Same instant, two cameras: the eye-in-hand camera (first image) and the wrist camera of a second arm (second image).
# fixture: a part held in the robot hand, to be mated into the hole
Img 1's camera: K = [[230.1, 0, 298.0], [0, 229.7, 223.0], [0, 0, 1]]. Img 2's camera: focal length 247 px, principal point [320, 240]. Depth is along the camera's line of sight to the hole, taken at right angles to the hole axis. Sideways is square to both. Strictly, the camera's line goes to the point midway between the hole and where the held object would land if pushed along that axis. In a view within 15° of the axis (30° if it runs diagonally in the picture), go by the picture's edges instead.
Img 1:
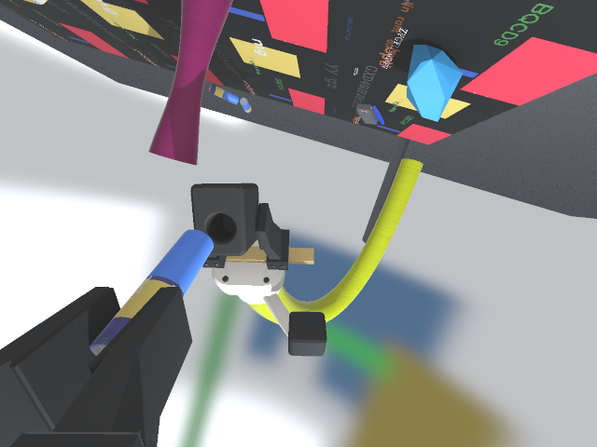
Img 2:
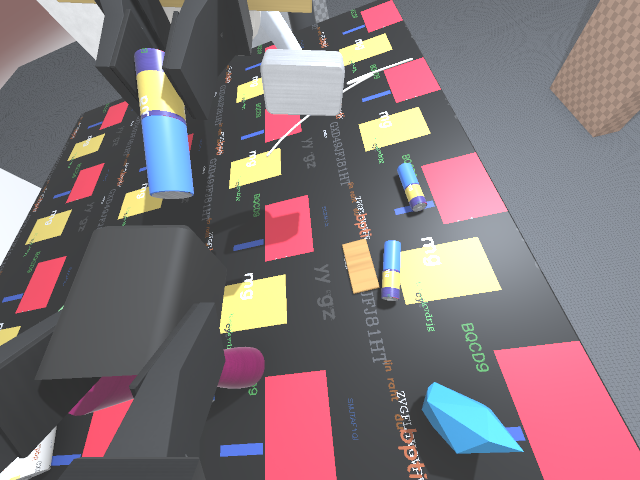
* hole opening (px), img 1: [220, 228]
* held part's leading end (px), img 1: [198, 241]
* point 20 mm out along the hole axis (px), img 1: [203, 237]
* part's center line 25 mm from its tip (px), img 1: [166, 285]
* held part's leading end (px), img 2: [172, 195]
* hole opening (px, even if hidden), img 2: [172, 244]
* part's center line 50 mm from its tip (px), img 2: [157, 61]
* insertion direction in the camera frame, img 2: [0.04, 0.90, -0.43]
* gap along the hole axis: 19 mm
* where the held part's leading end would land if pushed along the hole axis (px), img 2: [160, 242]
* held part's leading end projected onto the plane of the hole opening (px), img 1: [215, 232]
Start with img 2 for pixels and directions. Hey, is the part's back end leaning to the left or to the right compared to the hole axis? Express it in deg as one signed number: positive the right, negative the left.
-17
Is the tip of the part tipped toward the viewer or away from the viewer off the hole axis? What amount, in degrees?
away, 20°
